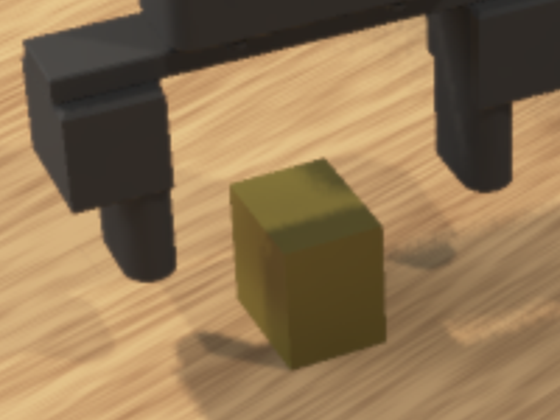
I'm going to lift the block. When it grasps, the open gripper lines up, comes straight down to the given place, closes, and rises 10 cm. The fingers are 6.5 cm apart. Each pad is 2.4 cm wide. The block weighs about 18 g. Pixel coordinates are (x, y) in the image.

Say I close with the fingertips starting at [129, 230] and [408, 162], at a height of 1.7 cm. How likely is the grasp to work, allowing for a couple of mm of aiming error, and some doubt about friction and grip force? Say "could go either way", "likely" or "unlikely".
could go either way
